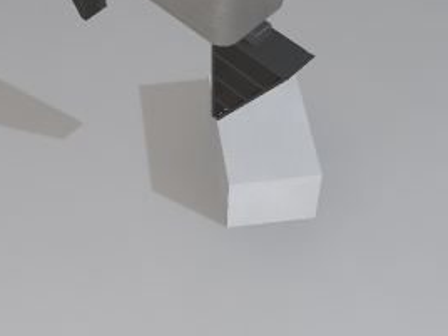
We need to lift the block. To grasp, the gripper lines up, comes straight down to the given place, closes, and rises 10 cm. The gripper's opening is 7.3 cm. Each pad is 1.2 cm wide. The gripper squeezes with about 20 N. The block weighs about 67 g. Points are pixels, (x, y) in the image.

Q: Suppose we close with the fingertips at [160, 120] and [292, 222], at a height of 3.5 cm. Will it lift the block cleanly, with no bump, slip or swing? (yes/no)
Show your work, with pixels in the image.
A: Way in: clear.
Between the pads: nothing. They close 0.2 cm short of it.
Answer: no
